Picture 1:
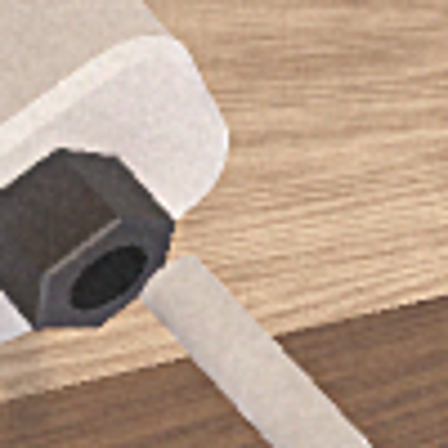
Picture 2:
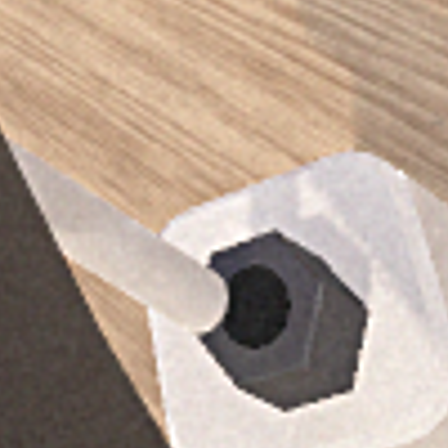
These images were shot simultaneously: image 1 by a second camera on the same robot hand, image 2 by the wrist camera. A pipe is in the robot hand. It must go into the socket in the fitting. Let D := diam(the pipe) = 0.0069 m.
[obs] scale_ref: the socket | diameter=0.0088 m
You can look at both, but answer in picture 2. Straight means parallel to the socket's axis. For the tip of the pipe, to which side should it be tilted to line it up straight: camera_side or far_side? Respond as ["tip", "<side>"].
["tip", "far_side"]
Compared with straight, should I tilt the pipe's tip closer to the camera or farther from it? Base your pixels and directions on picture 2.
Farther from the camera.
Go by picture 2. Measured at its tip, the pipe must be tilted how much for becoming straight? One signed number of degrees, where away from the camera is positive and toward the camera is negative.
+4°
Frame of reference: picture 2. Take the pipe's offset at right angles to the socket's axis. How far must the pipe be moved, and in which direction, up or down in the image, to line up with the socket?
2.3 mm up
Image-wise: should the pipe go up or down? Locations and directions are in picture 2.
Up
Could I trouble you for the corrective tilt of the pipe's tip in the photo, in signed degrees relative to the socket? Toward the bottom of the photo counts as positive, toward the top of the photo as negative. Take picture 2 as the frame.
-3°
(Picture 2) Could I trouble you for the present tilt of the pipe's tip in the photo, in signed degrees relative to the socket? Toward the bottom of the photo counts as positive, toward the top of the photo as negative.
+3°
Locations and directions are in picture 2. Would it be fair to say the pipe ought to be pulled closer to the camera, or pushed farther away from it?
pulled
